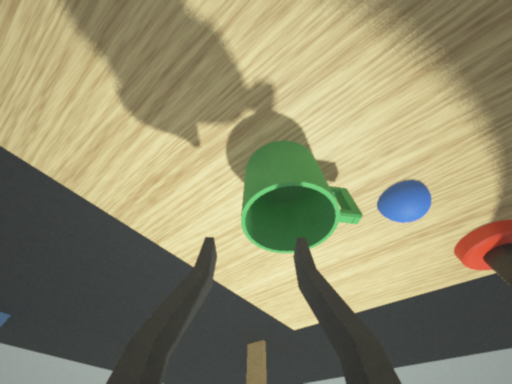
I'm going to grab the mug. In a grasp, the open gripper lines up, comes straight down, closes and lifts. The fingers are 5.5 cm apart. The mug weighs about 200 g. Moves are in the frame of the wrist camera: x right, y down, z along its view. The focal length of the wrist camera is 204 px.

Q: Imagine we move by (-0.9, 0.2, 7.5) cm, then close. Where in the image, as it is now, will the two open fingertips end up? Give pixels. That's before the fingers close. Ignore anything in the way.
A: (221, 229) and (272, 230)

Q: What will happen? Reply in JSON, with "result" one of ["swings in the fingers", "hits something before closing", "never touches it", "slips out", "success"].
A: {"result": "hits something before closing"}
